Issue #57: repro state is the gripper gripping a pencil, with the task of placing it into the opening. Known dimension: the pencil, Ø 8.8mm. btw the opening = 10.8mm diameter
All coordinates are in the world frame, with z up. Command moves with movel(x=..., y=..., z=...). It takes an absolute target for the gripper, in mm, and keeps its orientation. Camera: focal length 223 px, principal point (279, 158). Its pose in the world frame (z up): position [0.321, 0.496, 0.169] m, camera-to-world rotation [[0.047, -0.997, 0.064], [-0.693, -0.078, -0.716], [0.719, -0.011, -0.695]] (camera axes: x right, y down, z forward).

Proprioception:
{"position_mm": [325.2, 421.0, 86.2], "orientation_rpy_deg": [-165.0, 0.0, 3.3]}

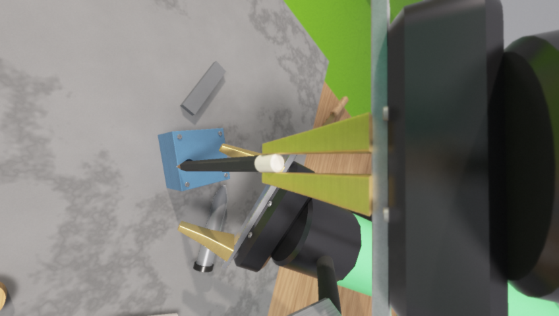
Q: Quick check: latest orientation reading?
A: [-165.0, 0.0, 3.3]
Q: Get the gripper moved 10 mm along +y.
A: movel(x=325.2, y=431.0, z=86.2)
